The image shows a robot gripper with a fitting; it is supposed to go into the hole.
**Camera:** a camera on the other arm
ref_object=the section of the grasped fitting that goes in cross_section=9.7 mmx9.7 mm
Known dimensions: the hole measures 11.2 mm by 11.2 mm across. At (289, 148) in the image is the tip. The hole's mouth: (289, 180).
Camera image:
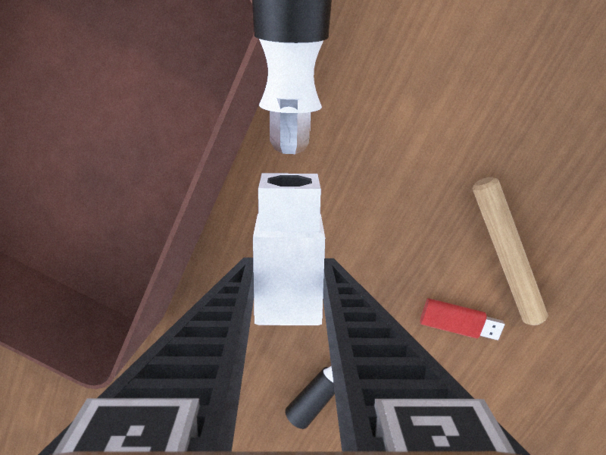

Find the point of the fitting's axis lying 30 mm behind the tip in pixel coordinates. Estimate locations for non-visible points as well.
(291, 20)
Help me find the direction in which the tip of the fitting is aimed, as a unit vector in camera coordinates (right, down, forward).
[-0.02, 0.85, 0.53]
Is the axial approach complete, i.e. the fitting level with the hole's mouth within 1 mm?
no
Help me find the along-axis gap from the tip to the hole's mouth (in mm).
10.4 mm
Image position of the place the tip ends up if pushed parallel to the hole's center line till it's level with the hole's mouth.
(289, 187)
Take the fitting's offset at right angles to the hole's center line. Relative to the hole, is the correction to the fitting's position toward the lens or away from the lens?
Away from the lens
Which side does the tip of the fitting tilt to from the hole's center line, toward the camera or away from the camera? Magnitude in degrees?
away, 12 degrees
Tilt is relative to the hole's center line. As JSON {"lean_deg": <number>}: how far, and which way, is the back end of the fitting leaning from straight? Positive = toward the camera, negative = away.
{"lean_deg": 12}
